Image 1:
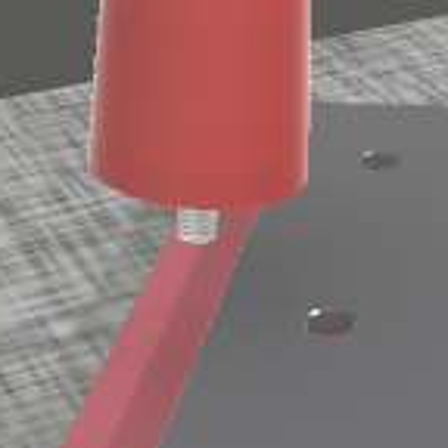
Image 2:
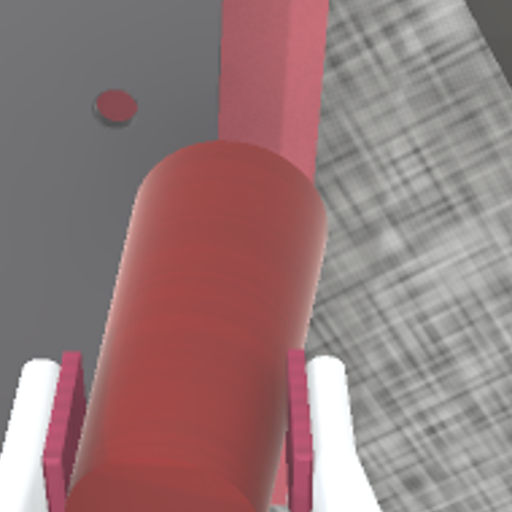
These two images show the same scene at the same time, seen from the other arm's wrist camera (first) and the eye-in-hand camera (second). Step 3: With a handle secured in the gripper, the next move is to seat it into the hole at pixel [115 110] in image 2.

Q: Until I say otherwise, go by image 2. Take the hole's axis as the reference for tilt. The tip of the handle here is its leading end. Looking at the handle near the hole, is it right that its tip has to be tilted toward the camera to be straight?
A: No

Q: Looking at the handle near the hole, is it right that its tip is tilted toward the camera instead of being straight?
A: Yes

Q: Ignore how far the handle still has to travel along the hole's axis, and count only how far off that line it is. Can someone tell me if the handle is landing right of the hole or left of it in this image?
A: It's landing right of it.

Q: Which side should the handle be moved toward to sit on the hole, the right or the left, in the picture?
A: left

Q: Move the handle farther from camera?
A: No

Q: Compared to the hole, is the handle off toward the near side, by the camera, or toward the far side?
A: Toward the far side, 8.8 mm.

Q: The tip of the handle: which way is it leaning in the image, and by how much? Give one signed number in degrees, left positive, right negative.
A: -6.5°
